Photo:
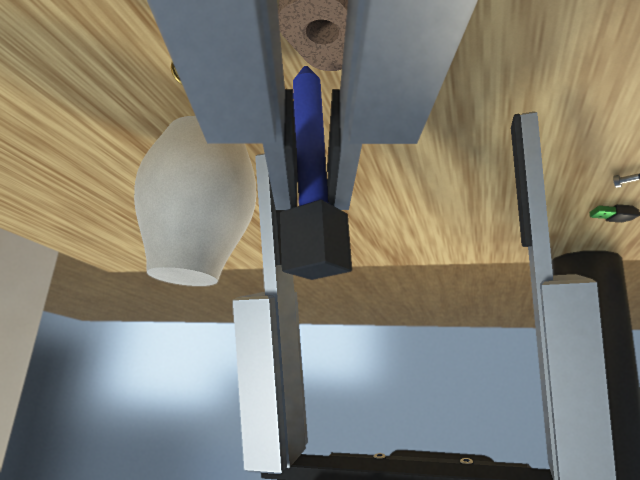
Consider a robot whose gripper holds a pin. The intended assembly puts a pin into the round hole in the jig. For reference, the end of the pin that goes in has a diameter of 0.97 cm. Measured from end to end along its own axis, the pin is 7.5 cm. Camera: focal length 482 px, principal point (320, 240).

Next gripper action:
Swing the pin's tail end 7 degrees left, pivoting on its tip. Shift the pin 5 mm right and 5 mm toward the camera. Then push it straight in.
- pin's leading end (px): (305, 67)
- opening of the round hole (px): (322, 34)
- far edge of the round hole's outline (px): (320, 46)
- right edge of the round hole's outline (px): (338, 36)
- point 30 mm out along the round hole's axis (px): (316, 106)
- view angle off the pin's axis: 52 degrees
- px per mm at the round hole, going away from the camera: 2.1
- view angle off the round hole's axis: 47 degrees
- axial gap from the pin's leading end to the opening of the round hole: 11 mm
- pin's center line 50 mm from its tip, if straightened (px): (293, 195)
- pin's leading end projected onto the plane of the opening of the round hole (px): (308, 43)
